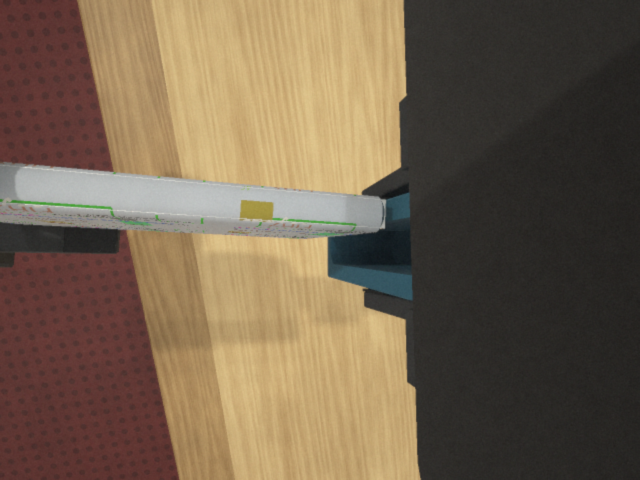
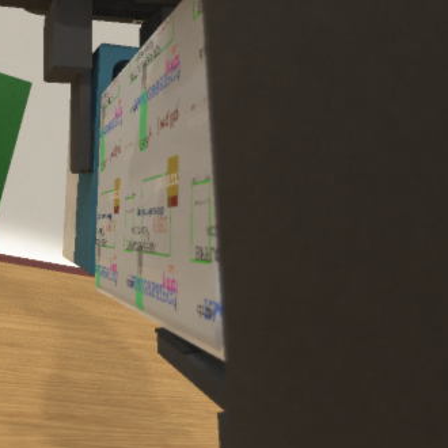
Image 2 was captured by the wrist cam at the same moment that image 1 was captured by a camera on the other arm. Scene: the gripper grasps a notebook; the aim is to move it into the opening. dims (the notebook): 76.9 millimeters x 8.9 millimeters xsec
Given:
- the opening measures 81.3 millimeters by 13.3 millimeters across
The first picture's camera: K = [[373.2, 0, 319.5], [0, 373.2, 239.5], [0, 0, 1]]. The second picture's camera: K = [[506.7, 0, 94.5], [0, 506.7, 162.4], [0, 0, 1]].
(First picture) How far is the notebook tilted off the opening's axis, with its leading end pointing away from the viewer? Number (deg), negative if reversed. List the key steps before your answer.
If it were straight, the notebook would be seen about 75° from end-on
It's seen about 71° from end-on
Its back end leans 75 - 71 = 4° toward the viewer, so its leading end points away from the viewer
Answer: 4
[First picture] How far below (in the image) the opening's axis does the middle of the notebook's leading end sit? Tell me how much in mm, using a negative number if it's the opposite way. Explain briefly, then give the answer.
Leading end at [333, 223], opening at [364, 246]
Gap along the axis ≈ 6.4 mm
Pushed straight in, it lands at [352, 223]
Its miss has a component of 22.9 px toward the top of the picture
Scale that way ≈ 3.1 px/mm
Offset = 22.9 / 3.1 = 7.4 mm
Answer: -7.4
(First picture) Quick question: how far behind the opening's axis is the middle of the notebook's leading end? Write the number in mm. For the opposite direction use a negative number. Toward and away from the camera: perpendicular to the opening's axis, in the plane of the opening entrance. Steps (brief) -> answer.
The first picture: leading end at [333, 223], opening at [364, 246]
The second picture: leading end at [108, 187], opening at [124, 158]
Let g be the gap along the axis, d the offset away from the first picture's camera, and s the offset downward in the first picture
s ≈ -7.4 mm
In the first picture it looks 10.3 mm out along the axis: 0.94 g + 0.34 d + 0.01 s = 10.3
In the second picture it looks 9.7 mm across the axis (down is positive): 0.95 d + 0.31 s = 9.7
Solving: g = 6.5 mm, d = 12.6 mm
Answer: 12.6
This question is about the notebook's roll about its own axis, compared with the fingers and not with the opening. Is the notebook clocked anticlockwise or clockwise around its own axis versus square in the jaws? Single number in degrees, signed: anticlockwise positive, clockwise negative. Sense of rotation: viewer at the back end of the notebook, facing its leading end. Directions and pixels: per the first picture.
-6
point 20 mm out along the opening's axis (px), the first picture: [300, 247]
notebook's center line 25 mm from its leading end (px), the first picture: [258, 218]
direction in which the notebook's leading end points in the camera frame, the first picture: [0.96, 0.05, 0.29]
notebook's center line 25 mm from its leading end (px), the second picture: [125, 182]
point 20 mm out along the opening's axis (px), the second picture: [141, 154]
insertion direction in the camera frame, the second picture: [-0.25, 0.06, 0.97]
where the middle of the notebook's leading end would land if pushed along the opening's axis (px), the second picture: [104, 188]
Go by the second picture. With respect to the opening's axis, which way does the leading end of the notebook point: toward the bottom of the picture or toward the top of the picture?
down
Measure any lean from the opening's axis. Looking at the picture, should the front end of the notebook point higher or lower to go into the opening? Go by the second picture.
higher
